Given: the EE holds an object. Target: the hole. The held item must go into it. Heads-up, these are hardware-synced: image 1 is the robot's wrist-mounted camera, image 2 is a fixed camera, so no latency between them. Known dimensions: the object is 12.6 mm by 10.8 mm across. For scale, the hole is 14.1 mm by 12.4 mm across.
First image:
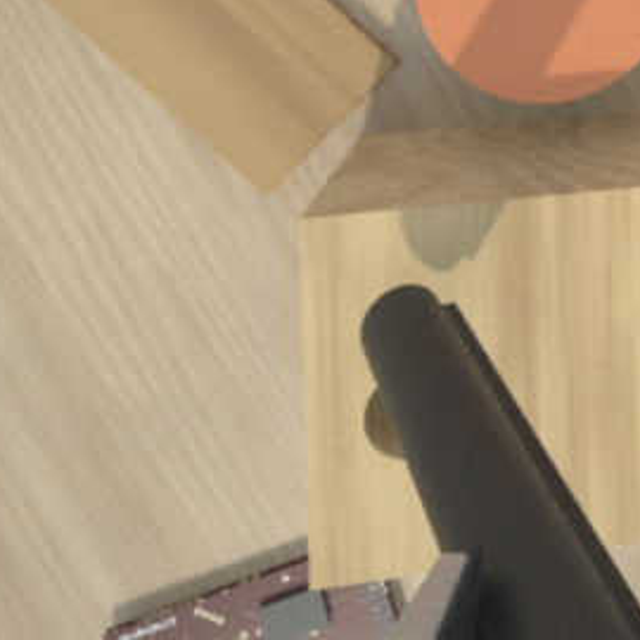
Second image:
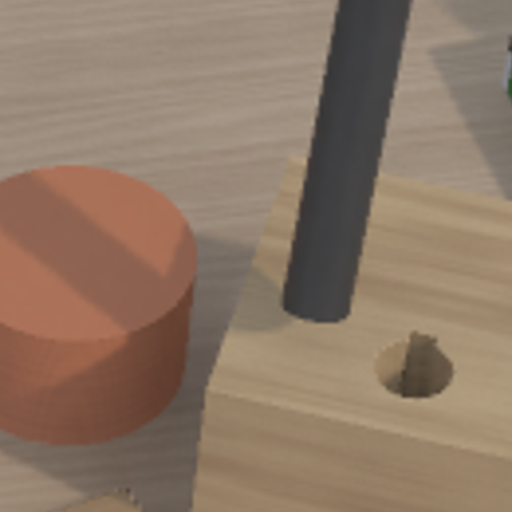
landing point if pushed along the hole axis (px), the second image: [310, 341]
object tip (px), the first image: [401, 324]
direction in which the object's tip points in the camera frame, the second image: [-0.08, 0.82, 0.56]

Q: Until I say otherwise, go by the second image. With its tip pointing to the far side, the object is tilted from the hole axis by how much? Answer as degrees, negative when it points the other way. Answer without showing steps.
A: -21

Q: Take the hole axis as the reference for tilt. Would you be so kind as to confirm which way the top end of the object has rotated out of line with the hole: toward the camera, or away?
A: Away
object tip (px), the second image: [315, 307]
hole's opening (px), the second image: [413, 369]
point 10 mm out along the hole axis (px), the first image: [394, 459]

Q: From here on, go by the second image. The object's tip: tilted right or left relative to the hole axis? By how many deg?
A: 2° left

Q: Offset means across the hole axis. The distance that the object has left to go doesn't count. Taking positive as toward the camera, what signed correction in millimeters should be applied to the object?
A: +3 mm
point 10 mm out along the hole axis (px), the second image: [421, 324]
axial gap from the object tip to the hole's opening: 8 mm

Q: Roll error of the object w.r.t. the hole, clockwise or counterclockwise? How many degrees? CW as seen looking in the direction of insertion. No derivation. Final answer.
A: 2° clockwise
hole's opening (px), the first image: [408, 415]
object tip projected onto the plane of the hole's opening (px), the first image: [412, 298]

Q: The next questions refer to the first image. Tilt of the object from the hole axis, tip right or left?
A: left

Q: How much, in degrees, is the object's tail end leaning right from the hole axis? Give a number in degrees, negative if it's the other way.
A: 20
